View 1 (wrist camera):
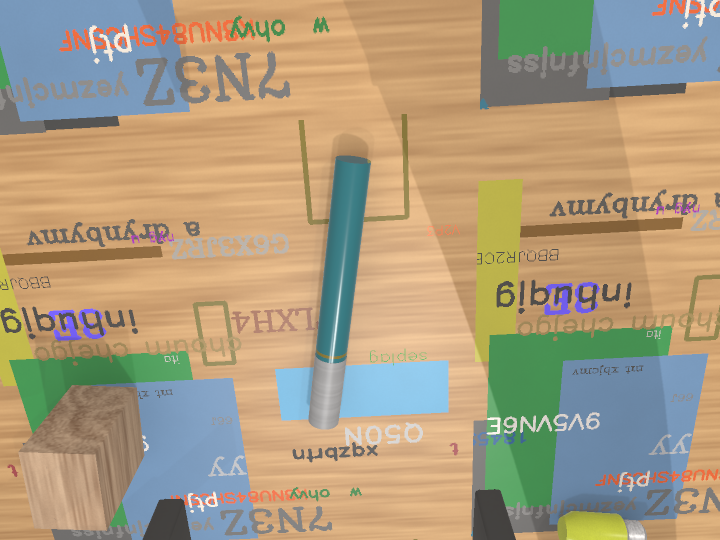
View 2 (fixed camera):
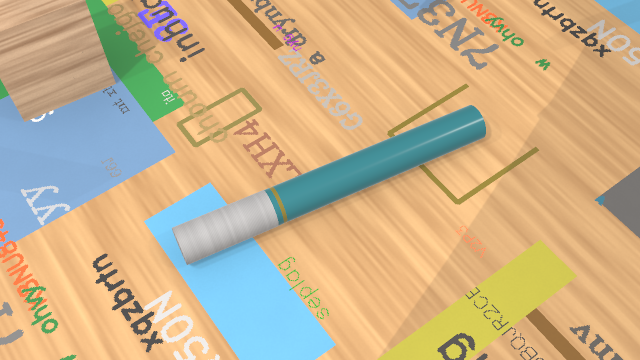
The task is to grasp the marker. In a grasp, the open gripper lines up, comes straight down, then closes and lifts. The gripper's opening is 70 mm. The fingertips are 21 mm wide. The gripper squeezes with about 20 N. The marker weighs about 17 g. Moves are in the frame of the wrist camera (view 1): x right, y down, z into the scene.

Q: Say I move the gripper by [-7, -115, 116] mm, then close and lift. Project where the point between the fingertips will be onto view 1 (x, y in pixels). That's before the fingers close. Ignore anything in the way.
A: [328, 152]

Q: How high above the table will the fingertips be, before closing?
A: 5 mm

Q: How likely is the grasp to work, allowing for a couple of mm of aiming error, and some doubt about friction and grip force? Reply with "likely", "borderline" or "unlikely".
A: likely
